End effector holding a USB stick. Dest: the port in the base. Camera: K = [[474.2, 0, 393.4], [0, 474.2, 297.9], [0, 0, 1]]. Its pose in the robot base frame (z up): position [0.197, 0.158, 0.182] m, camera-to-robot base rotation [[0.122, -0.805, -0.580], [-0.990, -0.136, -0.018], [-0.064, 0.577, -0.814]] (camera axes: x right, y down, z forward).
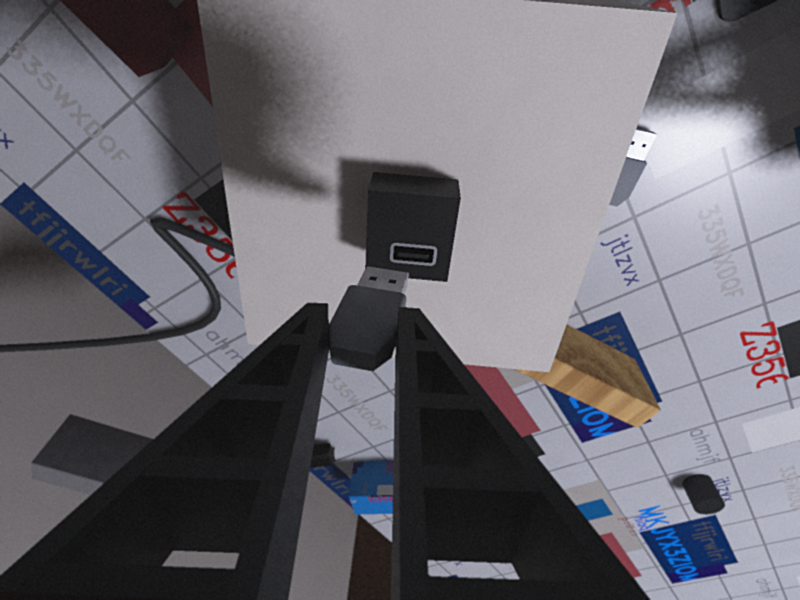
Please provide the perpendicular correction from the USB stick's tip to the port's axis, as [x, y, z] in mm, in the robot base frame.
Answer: [-3.4, -7.3, 0.0]
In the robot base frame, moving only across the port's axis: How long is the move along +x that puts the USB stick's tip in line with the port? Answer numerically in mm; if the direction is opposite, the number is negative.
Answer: -3.4
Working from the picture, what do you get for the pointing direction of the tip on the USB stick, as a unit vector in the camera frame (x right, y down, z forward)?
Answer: [0.20, -0.56, 0.80]
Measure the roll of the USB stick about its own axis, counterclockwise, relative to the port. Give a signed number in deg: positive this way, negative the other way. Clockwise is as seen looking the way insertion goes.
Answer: 1
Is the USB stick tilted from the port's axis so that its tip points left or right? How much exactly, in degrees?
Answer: right, 8°
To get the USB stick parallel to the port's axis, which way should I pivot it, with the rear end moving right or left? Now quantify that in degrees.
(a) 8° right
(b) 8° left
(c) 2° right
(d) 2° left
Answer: a
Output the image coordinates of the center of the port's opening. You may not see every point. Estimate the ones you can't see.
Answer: [413, 254]
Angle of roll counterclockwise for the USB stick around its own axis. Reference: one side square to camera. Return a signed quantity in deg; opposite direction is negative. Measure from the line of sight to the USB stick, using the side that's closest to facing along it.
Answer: 16
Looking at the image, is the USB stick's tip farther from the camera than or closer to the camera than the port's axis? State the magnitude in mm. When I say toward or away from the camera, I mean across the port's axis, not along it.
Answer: closer, 3.8 mm
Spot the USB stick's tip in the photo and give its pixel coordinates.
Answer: [386, 275]
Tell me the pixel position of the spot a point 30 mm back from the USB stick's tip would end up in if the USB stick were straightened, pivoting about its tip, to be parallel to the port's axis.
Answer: [376, 347]
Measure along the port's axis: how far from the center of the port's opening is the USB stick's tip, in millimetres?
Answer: 19.7 mm
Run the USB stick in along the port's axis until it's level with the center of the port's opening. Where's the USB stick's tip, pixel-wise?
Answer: [391, 241]
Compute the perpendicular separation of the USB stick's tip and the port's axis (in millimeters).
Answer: 8.1 mm
